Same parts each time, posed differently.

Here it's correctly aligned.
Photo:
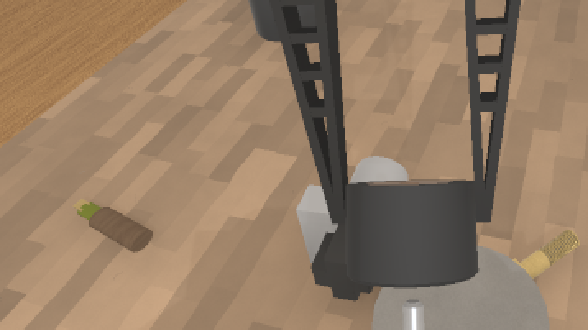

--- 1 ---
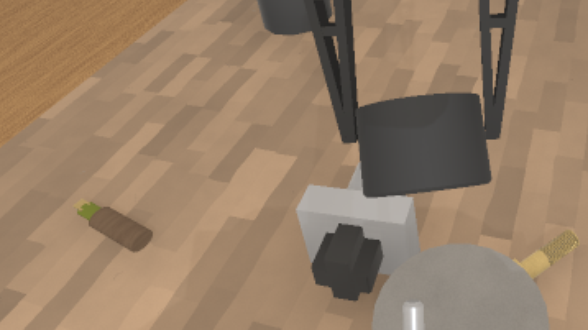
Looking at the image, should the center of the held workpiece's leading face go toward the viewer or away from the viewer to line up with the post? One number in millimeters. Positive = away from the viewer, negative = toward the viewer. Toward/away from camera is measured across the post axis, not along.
1.3
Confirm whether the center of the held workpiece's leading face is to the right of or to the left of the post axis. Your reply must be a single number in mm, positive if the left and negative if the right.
-4.1
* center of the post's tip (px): [413, 301]
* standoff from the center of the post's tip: 24.0 mm

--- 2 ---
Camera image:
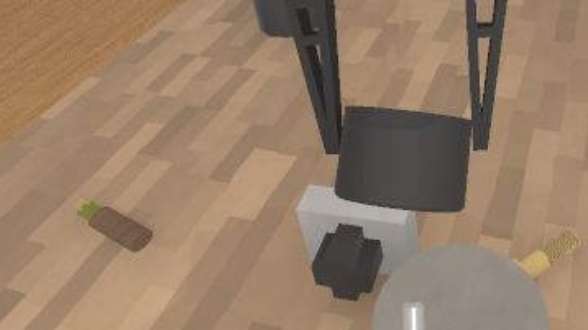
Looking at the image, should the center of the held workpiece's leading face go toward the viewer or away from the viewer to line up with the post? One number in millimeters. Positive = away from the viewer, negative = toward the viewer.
2.7
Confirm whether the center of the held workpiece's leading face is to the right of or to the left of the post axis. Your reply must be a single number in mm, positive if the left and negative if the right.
2.7
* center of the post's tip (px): [413, 301]
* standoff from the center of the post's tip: 21.6 mm

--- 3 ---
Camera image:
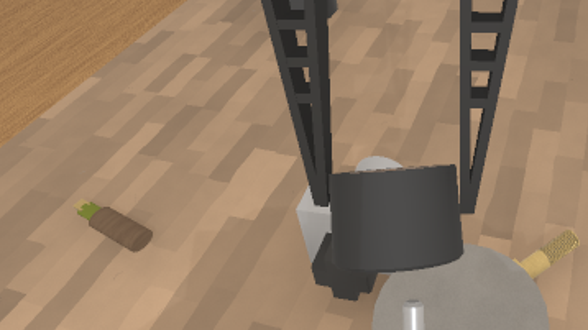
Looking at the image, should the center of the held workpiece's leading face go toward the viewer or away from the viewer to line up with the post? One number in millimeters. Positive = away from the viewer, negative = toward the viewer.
-0.4
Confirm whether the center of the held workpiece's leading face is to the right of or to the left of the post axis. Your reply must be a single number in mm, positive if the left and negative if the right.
3.0
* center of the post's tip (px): [413, 301]
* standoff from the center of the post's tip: 8.7 mm

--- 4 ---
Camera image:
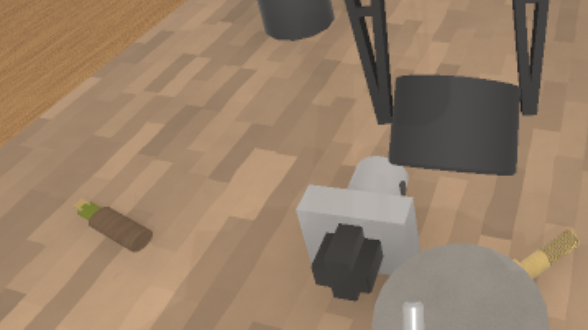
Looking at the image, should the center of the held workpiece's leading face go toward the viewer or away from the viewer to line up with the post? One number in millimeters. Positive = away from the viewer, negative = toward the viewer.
0.4
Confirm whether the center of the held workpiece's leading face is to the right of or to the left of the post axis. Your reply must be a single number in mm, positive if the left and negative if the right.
-9.8
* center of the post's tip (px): [413, 301]
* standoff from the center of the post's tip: 28.6 mm

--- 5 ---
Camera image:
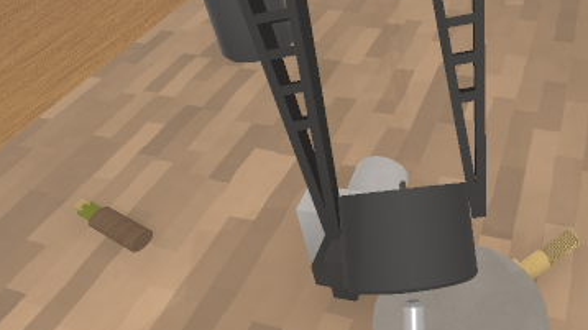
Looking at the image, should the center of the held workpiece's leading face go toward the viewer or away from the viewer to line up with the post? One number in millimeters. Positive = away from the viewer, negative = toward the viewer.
1.7
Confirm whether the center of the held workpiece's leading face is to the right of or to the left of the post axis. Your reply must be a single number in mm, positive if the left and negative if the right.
0.1
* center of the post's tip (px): [413, 301]
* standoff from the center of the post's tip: 4.3 mm
